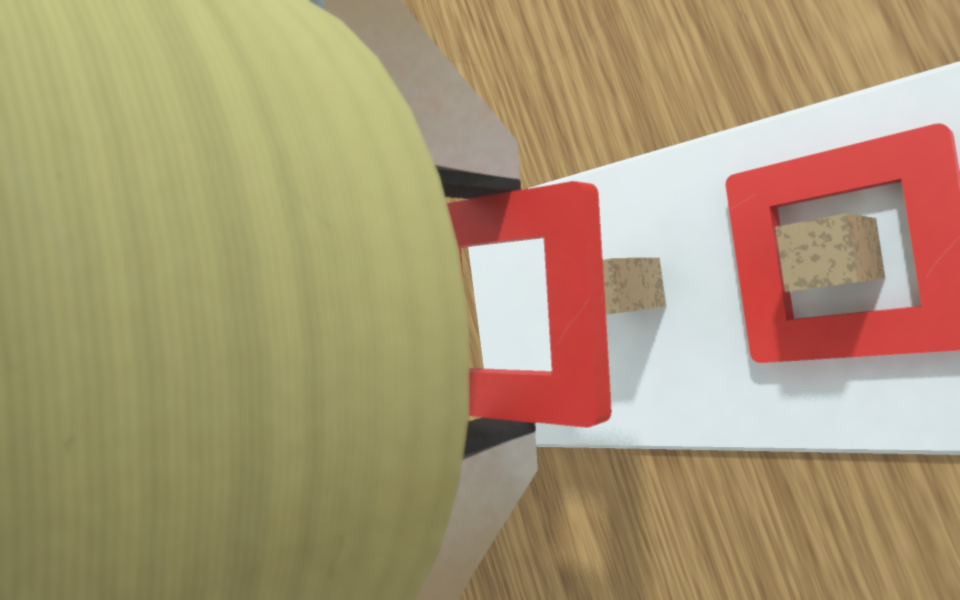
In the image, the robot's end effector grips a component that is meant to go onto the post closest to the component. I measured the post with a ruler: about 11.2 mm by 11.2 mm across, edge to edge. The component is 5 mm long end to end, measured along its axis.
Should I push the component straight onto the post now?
No. Turn the component 5 degrees anticlockwise, as seen from its back end. Then push it straight on.
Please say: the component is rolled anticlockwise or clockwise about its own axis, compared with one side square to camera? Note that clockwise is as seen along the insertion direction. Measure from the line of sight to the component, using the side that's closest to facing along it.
clockwise
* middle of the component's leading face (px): (511, 306)
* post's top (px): (591, 289)
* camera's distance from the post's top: 14.5 cm
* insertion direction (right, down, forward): [0.66, -0.05, 0.75]
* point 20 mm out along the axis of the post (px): (534, 293)
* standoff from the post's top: 28 mm
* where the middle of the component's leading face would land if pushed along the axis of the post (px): (595, 298)
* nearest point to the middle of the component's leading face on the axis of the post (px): (507, 295)
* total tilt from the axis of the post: 0 degrees
